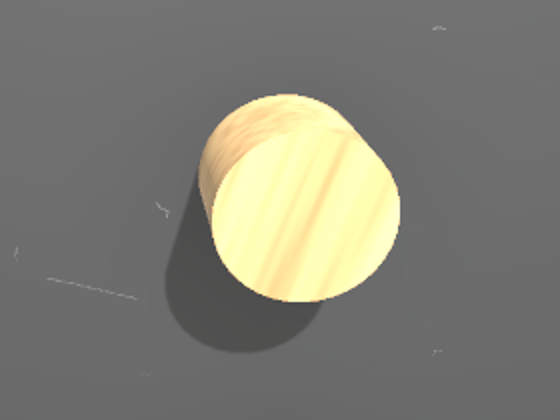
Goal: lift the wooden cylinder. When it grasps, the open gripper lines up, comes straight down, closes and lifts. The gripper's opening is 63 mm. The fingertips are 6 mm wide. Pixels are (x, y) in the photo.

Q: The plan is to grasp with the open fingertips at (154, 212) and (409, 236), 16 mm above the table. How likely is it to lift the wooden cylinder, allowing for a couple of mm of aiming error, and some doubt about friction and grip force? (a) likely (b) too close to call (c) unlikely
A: a
